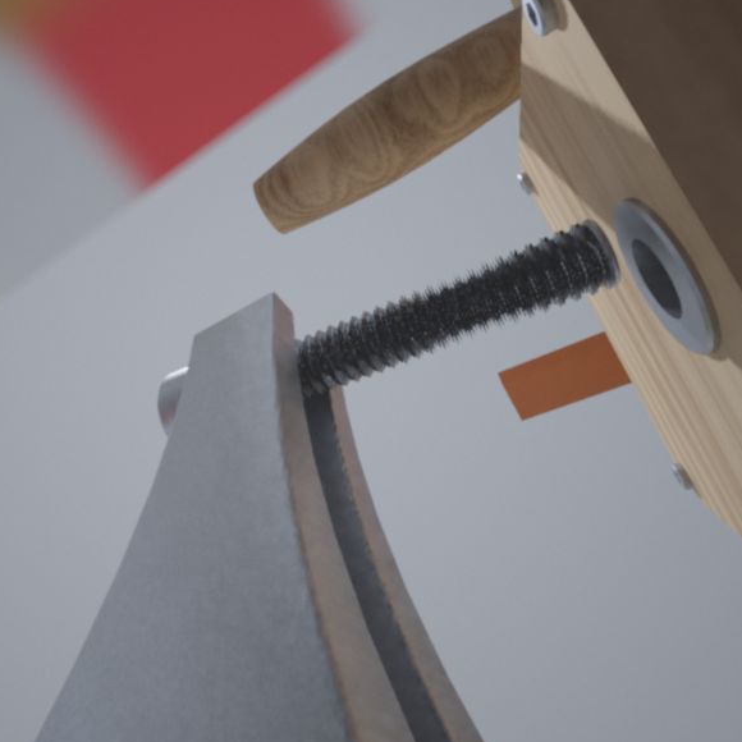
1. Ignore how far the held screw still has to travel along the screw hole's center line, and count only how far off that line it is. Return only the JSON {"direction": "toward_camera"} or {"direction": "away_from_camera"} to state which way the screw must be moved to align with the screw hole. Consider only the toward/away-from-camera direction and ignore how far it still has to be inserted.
{"direction": "toward_camera"}
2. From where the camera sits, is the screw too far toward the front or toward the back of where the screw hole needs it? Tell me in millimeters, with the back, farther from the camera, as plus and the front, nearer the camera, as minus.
+5.9 mm
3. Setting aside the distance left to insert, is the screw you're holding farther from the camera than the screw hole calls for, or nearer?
Farther
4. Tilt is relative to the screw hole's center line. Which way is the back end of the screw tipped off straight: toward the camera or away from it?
The back end is tipped toward the camera.
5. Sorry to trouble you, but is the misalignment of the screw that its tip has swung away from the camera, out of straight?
Yes
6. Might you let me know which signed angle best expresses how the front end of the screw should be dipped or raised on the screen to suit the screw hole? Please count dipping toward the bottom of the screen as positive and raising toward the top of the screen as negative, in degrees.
-3°
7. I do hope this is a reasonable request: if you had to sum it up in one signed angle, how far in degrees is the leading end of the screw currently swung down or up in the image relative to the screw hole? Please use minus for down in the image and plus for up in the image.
-3°
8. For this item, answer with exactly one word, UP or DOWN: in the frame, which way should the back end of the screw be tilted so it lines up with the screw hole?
DOWN
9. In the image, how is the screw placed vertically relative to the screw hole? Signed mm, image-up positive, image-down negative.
+5.5 mm
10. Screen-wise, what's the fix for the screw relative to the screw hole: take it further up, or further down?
Take it further down on the screen.
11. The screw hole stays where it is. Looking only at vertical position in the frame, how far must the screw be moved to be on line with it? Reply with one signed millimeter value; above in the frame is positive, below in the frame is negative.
-5.5 mm
